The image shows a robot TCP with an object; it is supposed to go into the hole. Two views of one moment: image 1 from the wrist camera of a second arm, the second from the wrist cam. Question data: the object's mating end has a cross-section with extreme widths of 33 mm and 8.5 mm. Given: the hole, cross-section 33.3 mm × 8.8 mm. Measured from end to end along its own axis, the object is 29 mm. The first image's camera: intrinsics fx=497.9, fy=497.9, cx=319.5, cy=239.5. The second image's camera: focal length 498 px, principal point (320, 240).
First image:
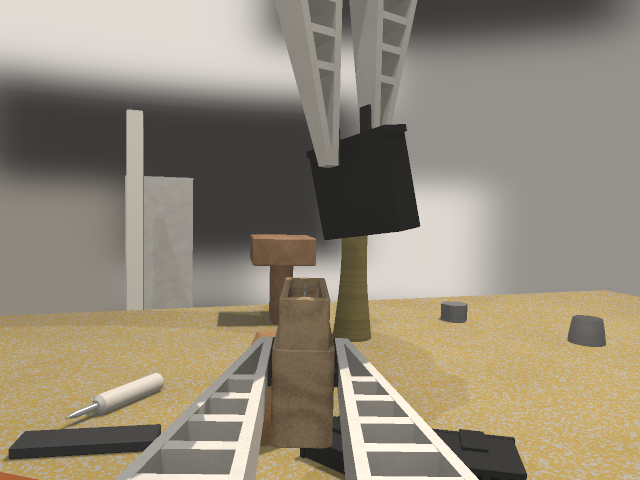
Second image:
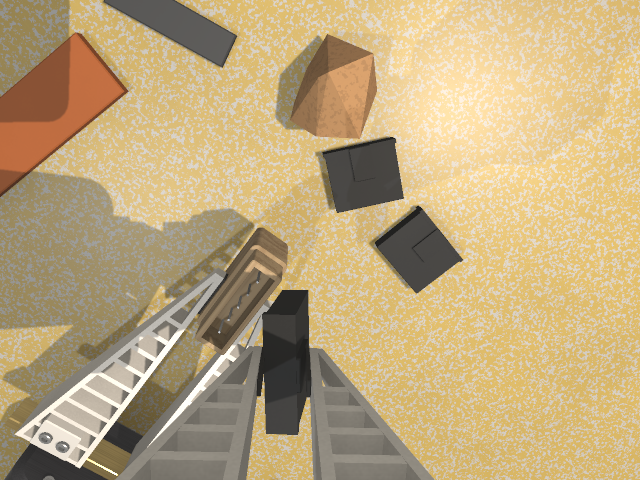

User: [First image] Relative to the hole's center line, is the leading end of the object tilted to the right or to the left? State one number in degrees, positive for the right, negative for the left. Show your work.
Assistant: Leading end at (369, 234)
20 mm back along its center line: (357, 168)
If it were straight, that would be at (371, 167)
The difference has a component of 13.5 px to the left
At about 3.33 px/mm, that's 13.5 / 3.33 = 4.1 mm
Its tail end leans asin(4.1 / 20) = 12° that way, so its leading end points to the right
Final answer: 12
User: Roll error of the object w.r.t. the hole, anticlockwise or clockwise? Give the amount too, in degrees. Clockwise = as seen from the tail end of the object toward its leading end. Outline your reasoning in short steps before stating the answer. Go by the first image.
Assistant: Across its leading end, its midline runs from (359, 236) to (378, 231)
Matched to the hole, that would run from (355, 236) to (382, 231)
So it's rolled about 38° anticlockwise
Final answer: anticlockwise, 38°
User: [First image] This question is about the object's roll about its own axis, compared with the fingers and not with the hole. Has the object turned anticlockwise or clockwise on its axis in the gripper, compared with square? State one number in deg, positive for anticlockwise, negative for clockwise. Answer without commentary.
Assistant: 4
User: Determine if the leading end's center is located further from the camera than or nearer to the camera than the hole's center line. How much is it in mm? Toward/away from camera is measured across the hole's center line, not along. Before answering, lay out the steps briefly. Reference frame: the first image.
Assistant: The first image: leading end at (369, 234), hole at (305, 286)
The second image: leading end at (296, 338), hole at (237, 309)
Let g be the gap along the axis, d the offset away from the first image's camera, and s the offset to the right in the first image
s ≈ 18.3 mm
In the first image it looks 16.3 mm out along the axis: 0.99 g + 0.16 d - 0.01 s = 16.3
In the second image it looks 4.6 mm out along the axis: 0.43 g - 0.82 d + 0.37 s = 4.6
Solving: g = 15.0 mm, d = 10.5 mm
Final answer: further, 10.5 mm
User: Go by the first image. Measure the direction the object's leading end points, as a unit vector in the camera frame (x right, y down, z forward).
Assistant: [0.18, 0.98, 0.05]
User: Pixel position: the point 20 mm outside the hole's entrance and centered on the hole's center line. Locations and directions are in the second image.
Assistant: (230, 336)
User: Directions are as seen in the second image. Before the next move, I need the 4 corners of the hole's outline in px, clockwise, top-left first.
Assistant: (254, 266), (275, 280), (221, 349), (201, 337)
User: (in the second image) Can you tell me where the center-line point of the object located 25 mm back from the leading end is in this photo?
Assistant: (282, 369)
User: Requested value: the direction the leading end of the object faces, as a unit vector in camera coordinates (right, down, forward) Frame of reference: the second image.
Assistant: [0.11, -0.16, 0.98]
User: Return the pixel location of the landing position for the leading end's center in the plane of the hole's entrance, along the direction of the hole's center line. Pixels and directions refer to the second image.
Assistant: (296, 318)
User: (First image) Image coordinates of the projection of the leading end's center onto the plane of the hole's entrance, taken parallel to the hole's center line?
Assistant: (367, 283)
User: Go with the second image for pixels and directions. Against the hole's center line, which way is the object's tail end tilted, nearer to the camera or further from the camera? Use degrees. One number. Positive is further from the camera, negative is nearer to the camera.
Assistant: -7
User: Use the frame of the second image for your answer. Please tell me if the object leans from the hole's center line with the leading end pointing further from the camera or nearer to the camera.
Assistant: further
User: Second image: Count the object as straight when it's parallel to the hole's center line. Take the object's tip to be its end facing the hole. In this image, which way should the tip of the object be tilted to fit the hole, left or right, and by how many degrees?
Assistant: Left, 10 degrees
